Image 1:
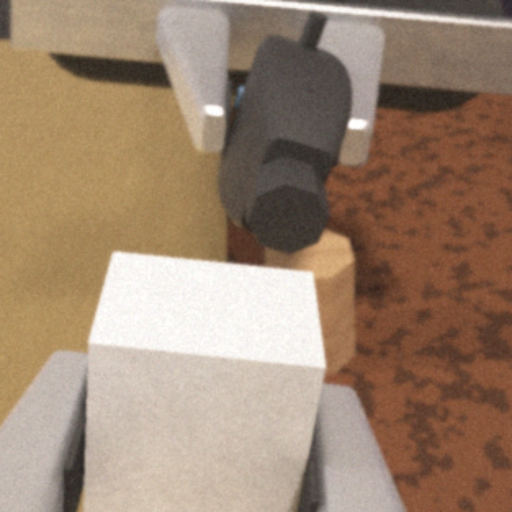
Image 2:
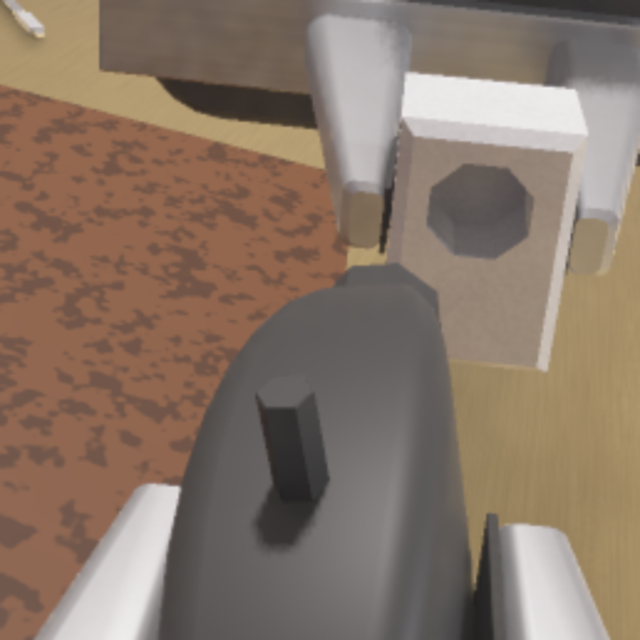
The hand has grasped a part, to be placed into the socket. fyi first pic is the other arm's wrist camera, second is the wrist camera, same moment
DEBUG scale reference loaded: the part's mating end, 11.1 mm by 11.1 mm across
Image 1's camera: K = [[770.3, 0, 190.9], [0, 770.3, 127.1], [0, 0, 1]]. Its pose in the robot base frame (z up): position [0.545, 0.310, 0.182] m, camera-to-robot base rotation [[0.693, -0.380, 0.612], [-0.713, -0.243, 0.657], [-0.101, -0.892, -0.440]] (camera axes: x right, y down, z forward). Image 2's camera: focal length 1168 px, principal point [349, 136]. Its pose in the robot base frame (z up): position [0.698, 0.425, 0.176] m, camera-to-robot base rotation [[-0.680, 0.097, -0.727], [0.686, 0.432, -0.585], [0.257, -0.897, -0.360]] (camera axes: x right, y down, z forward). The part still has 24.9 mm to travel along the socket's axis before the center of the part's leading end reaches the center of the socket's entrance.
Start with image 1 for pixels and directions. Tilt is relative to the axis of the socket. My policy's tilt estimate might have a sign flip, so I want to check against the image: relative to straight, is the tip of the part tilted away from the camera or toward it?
The tip is tilted toward the camera.
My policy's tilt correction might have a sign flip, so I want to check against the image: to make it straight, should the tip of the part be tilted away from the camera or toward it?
The tip should be tilted away from the camera.
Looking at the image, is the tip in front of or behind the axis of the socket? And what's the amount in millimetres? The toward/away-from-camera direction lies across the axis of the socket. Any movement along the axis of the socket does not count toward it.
behind, 0.6 mm
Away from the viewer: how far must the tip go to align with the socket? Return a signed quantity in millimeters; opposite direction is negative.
-0.6
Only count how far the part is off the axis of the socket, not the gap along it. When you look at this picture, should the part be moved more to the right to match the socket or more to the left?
left
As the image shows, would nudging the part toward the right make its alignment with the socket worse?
Yes
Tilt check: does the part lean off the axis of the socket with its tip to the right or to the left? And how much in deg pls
left, 1.2°
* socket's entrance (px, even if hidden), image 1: [208, 330]
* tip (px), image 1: [287, 220]
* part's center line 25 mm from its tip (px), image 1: [283, 148]
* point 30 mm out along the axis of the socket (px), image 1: [217, 199]
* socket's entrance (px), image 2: [479, 212]
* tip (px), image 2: [381, 312]
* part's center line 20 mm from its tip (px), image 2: [362, 450]
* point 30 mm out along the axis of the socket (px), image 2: [488, 360]
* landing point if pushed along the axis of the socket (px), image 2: [392, 197]
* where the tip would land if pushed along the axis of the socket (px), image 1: [299, 334]
